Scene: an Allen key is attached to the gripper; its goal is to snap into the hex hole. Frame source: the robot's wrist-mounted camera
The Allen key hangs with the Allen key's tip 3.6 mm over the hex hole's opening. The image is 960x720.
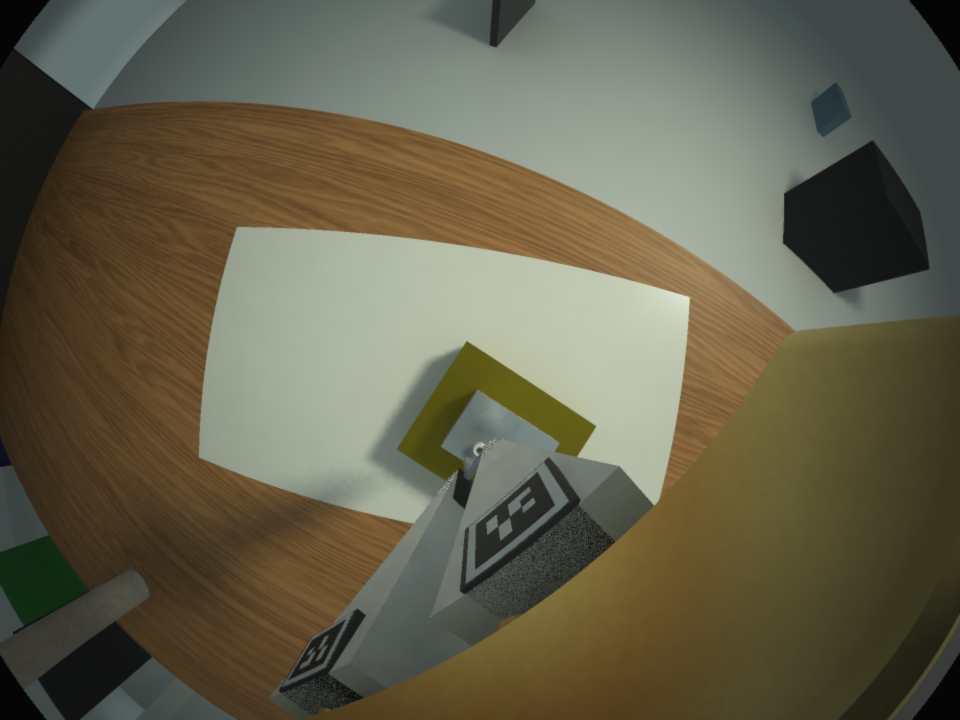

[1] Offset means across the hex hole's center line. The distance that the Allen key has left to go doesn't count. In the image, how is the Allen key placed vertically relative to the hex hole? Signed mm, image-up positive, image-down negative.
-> -4.3 mm
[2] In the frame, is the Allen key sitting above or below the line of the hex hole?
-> Below
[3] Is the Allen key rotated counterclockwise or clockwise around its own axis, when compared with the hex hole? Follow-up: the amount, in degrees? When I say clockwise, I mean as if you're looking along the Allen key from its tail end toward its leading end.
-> Hard to tell from this view: somewhere between 30° clockwise and 5° counterclockwise. A closer look or another angle would help.
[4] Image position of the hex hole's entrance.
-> (479, 450)
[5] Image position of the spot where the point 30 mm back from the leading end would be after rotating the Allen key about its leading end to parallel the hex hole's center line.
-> (466, 475)
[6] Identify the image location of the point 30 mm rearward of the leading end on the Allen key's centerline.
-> (468, 471)
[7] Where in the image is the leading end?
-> (466, 459)
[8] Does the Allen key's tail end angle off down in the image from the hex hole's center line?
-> No
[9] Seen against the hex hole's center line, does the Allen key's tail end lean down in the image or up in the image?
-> Up
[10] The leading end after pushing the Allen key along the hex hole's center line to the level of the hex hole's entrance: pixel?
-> (467, 458)
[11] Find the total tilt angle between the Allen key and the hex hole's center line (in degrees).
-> 4°
